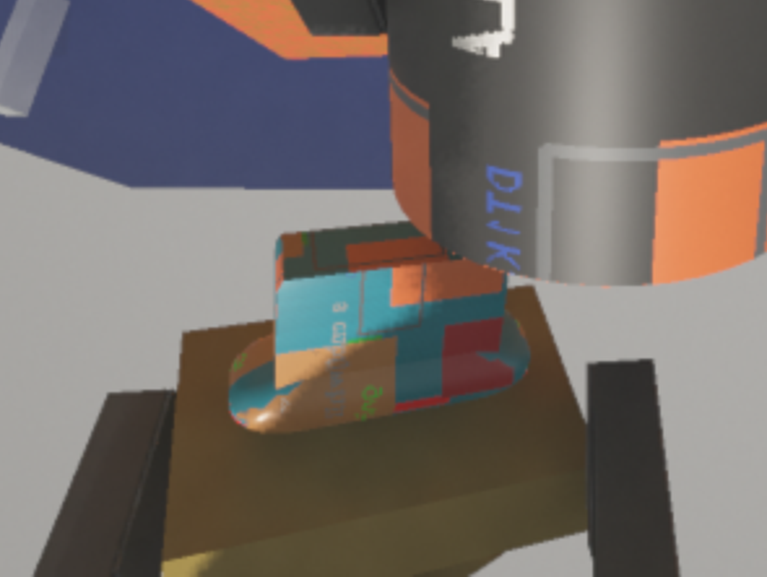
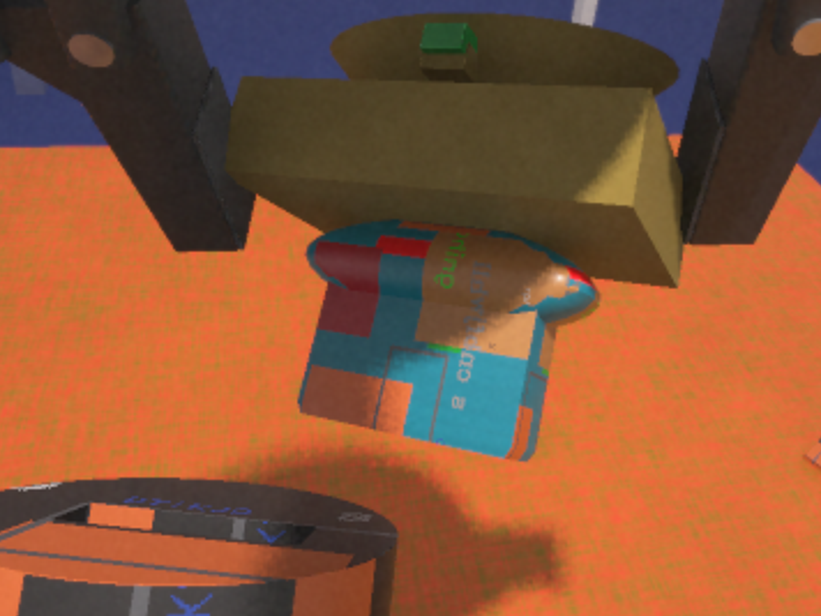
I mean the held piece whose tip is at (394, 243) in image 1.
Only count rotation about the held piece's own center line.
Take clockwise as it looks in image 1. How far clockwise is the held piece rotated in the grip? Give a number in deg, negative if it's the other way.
-19.6
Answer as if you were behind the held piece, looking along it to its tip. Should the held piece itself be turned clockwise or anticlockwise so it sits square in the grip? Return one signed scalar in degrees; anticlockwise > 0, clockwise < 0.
19.6
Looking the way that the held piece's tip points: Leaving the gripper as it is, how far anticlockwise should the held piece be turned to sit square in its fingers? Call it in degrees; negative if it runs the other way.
19.6
